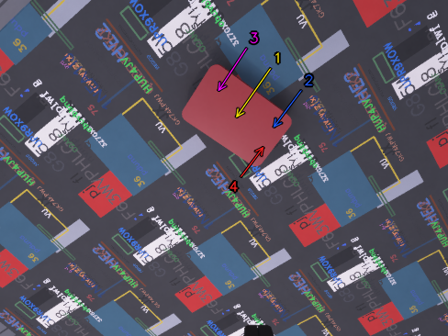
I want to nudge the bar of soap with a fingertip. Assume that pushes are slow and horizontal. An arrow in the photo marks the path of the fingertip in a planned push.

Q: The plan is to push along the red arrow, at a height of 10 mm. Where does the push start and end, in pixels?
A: From (241, 176) to (262, 147)

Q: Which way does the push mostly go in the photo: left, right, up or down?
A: up

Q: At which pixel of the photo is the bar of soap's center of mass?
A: (236, 115)

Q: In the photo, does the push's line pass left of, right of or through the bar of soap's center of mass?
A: Right of it

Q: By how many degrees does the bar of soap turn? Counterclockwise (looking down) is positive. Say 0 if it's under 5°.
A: 18
